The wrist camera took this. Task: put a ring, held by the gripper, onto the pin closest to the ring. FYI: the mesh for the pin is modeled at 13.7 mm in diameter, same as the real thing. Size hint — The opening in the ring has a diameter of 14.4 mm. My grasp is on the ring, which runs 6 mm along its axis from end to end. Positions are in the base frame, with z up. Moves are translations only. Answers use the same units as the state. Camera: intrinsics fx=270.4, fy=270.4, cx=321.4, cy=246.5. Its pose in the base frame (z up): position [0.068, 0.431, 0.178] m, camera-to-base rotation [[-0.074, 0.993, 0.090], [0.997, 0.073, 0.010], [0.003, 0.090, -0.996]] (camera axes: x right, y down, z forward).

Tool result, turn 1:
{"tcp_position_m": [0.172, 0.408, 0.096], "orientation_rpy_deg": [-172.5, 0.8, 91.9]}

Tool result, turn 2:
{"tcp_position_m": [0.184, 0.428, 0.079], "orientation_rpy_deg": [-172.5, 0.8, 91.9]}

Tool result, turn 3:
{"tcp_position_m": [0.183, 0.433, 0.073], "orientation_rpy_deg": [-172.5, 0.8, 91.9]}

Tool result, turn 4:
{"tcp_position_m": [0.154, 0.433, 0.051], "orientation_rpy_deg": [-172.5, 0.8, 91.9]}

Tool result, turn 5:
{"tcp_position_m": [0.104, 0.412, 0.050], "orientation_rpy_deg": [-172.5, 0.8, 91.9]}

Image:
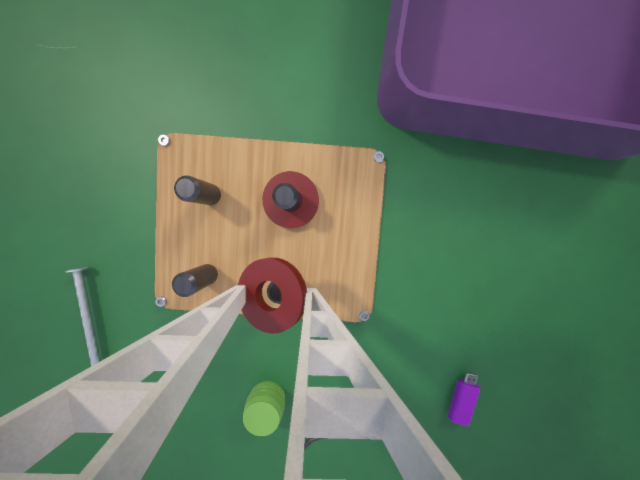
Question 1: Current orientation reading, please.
[-172.5, 0.8, 91.9]
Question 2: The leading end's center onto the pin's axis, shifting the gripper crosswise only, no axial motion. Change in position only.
[0.003, 0.000, 0.000]
